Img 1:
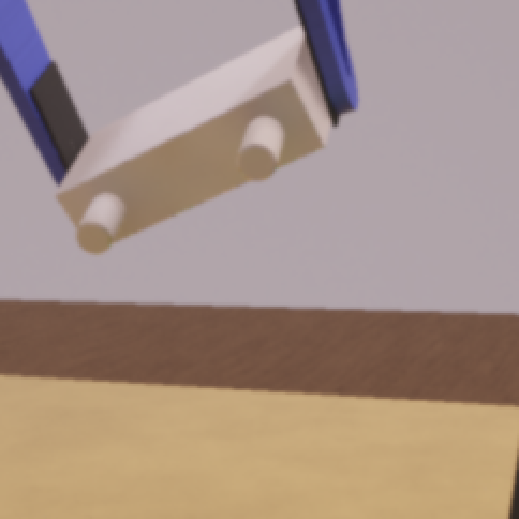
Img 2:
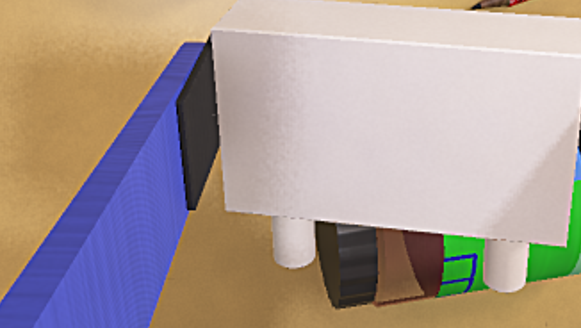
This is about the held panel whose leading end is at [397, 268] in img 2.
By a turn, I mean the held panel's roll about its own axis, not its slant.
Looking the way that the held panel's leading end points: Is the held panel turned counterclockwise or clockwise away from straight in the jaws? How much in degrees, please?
clockwise, 9°
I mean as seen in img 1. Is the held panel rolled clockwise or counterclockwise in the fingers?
counterclockwise
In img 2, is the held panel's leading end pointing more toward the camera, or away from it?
away
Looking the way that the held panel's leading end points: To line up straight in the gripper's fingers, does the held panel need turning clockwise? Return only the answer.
no
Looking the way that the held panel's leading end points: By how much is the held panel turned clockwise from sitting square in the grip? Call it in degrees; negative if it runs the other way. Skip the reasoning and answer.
9
